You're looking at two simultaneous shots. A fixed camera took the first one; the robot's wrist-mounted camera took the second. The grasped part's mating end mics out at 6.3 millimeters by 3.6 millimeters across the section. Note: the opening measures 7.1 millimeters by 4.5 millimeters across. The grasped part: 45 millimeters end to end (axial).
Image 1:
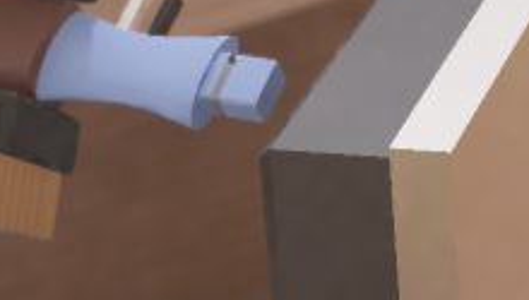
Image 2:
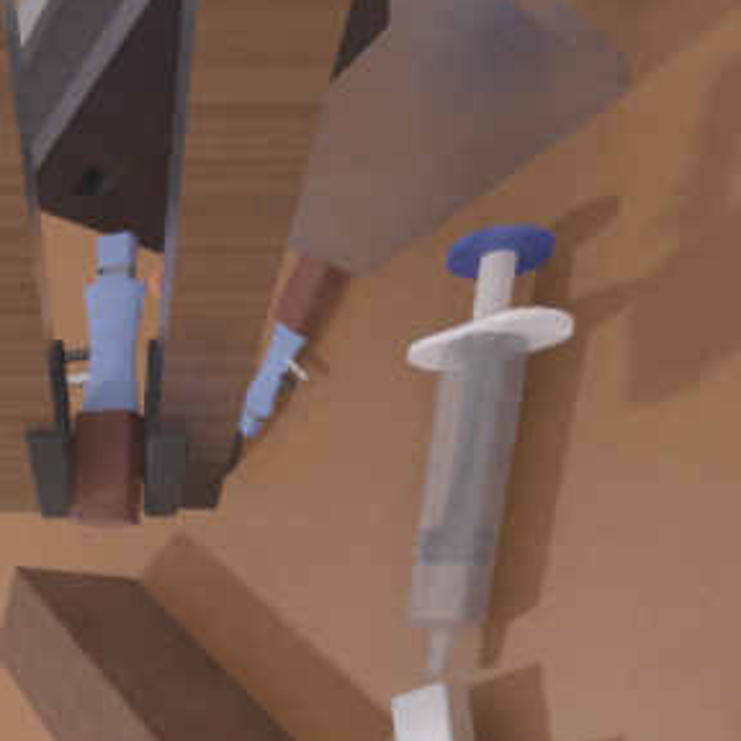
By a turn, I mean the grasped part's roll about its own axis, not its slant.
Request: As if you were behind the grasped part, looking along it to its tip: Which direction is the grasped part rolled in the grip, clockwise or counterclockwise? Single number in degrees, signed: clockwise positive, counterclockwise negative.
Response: -27

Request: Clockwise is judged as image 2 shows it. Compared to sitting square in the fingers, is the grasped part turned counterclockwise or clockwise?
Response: counterclockwise

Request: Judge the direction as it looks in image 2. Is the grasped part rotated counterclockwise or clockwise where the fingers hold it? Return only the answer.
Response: counterclockwise

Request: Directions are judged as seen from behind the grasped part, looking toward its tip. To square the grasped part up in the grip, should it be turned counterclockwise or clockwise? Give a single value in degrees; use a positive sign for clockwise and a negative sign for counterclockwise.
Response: 27
